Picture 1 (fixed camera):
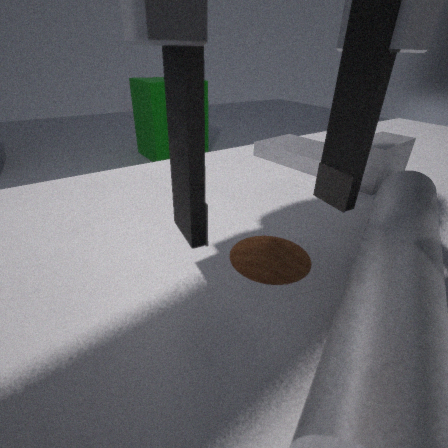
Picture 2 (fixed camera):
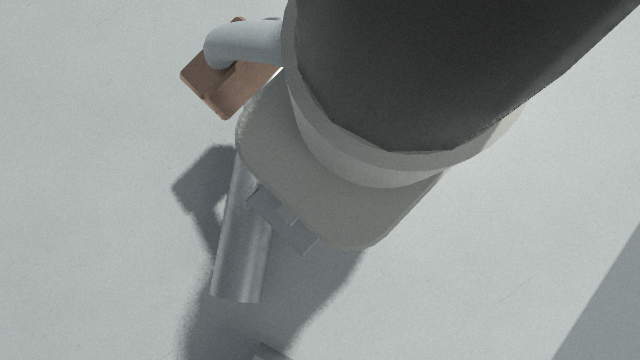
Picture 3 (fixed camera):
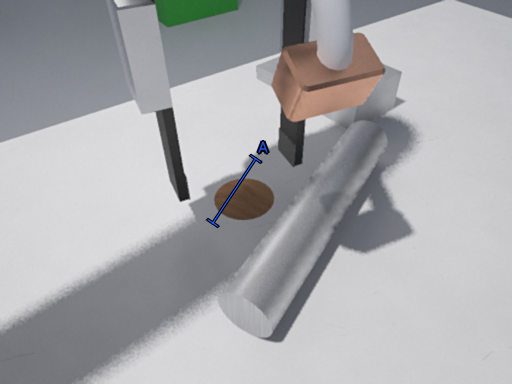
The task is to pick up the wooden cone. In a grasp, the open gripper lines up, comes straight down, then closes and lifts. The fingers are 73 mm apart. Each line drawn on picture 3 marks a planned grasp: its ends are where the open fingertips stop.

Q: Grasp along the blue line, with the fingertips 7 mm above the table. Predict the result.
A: It slips out of the fingers as they lift.

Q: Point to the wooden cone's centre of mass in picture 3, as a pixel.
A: [244, 195]
